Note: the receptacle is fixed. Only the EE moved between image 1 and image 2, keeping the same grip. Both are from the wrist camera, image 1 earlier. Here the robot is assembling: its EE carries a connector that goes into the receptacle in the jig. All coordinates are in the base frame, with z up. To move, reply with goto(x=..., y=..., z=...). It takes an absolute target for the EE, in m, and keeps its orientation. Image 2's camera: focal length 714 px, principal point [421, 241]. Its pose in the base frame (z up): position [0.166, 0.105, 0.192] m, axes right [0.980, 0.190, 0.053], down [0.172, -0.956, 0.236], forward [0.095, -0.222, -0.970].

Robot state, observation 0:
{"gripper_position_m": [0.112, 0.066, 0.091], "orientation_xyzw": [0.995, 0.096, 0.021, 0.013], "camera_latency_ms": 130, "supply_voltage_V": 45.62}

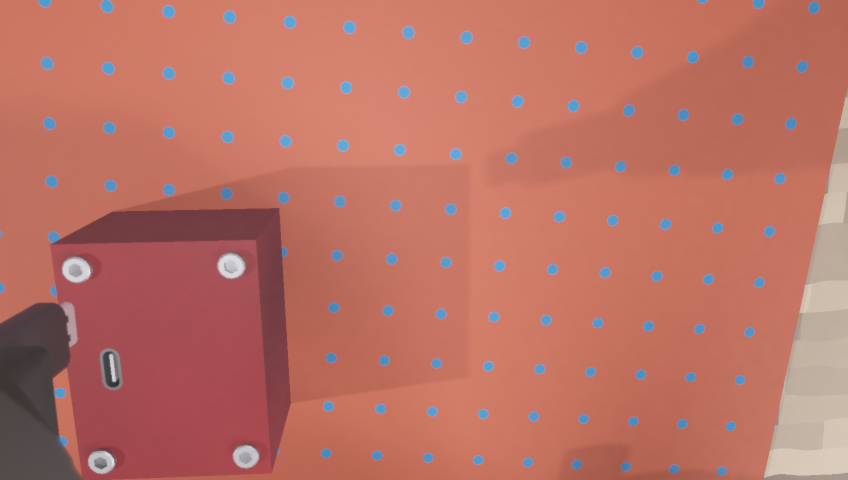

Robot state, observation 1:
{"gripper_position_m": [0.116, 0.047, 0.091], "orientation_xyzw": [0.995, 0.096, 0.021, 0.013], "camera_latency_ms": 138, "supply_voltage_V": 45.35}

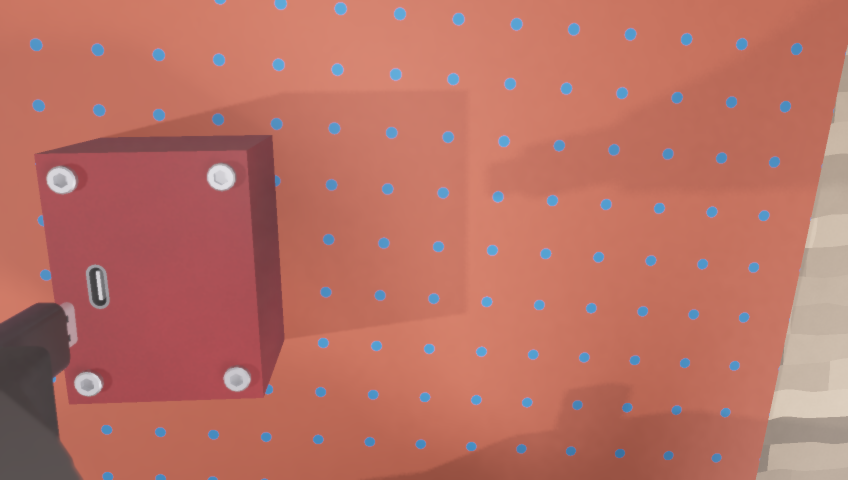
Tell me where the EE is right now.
[0.116, 0.047, 0.091]
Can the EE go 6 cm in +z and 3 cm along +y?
goto(x=0.116, y=0.077, z=0.151)
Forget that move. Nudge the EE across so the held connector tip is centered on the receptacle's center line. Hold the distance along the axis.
goto(x=0.112, y=0.045, z=0.091)
